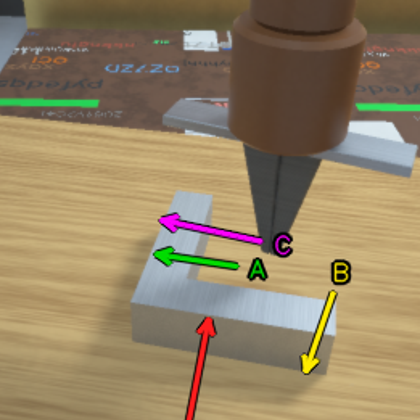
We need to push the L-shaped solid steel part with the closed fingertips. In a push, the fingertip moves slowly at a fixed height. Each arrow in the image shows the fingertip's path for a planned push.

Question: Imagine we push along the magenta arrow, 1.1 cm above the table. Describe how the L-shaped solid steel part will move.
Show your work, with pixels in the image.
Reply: The push goes from (260, 241) to (162, 220).
In the image, it goes mostly left.
The center of mass is at (207, 287). Projected to the push's height, it's at (206, 291).
The push's line passes above the center of mass.
Pushing left, above the center of mass, turns it counterclockwise.
Answer: It slides, and turns counterclockwise by about 25° (seen from above).
